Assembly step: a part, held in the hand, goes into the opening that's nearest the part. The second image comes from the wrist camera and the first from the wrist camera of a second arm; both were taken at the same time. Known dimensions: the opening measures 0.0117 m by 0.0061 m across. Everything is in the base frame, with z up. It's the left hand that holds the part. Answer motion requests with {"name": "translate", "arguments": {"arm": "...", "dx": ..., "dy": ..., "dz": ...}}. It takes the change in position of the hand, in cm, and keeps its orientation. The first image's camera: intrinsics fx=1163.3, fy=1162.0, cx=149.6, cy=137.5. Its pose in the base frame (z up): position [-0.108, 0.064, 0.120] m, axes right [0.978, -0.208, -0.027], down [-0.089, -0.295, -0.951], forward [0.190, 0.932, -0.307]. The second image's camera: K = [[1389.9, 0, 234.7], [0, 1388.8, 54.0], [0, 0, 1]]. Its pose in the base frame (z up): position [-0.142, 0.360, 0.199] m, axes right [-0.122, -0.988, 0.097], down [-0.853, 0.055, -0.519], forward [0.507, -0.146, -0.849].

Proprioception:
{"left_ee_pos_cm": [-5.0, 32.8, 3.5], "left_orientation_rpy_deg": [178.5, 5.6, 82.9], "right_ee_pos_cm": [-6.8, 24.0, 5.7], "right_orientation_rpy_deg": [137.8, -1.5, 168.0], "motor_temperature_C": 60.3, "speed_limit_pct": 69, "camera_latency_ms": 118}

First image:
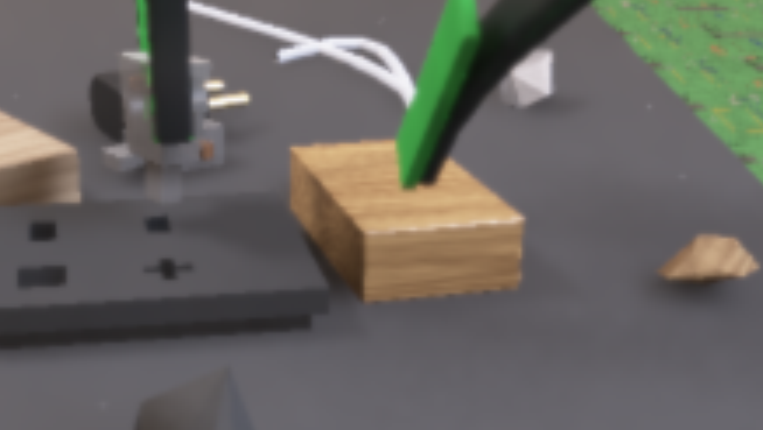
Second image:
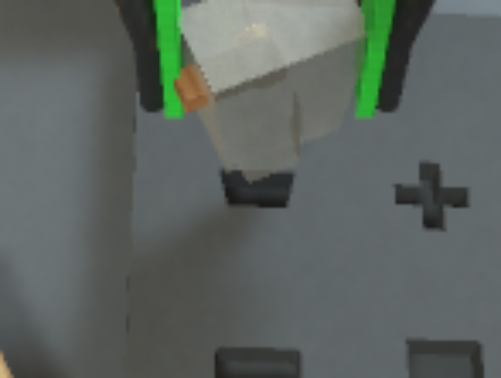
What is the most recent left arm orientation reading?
[178.5, 5.6, 82.9]

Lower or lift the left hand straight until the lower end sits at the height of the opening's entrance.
{"name": "translate", "arguments": {"arm": "left", "dx": 0.0, "dy": 0.0, "dz": -0.7}}
